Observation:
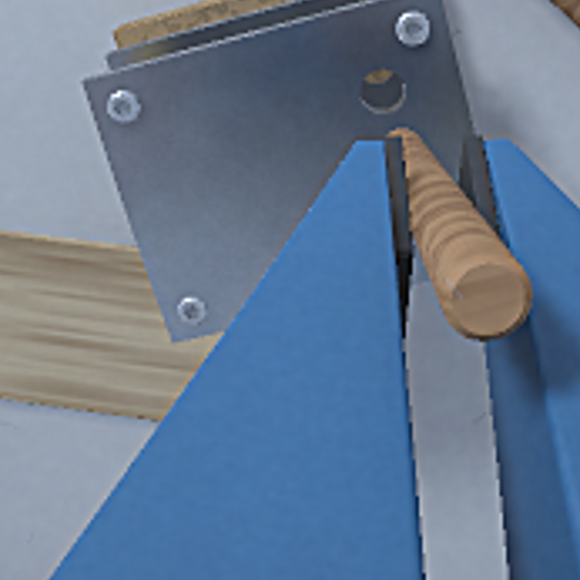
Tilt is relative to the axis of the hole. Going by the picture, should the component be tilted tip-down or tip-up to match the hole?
tip-up

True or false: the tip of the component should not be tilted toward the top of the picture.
False
